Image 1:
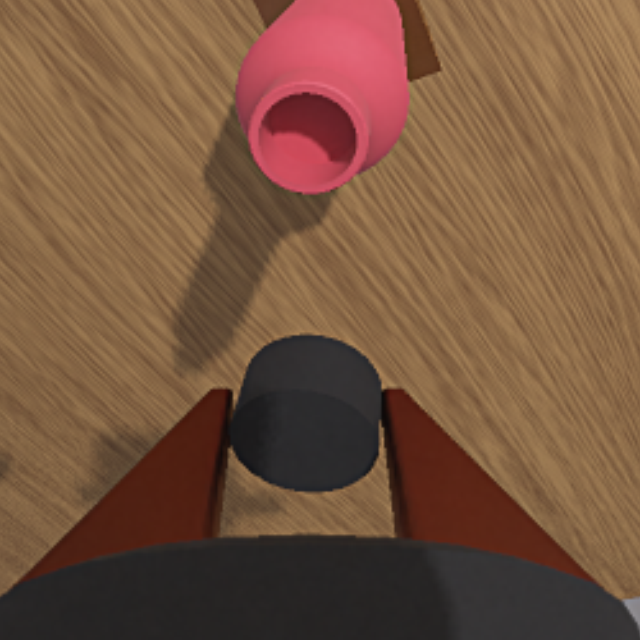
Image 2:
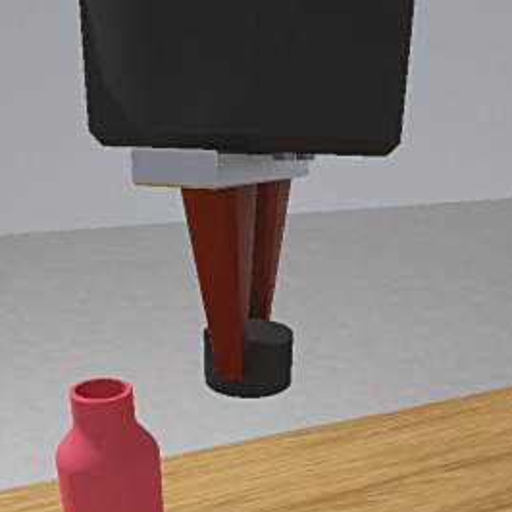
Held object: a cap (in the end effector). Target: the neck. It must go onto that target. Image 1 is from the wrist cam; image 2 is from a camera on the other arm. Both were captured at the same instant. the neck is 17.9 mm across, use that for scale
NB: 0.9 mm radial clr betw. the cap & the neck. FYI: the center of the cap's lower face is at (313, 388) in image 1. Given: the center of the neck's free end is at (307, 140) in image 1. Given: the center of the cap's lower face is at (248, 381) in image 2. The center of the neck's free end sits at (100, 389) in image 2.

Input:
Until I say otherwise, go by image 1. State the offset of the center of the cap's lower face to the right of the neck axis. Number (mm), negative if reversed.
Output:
9.1
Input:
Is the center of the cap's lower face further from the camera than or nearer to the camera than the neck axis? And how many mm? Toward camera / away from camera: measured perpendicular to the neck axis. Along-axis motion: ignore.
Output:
Further, 41.4 mm
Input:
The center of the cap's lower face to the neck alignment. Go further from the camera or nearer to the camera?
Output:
Nearer
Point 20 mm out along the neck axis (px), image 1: (287, 198)
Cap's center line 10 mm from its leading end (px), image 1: (306, 429)
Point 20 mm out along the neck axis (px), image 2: (93, 319)
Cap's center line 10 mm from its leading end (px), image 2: (248, 345)
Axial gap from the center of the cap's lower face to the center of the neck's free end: 6.1 mm
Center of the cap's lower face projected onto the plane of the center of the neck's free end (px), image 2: (248, 401)
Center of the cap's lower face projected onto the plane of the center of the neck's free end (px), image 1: (316, 365)
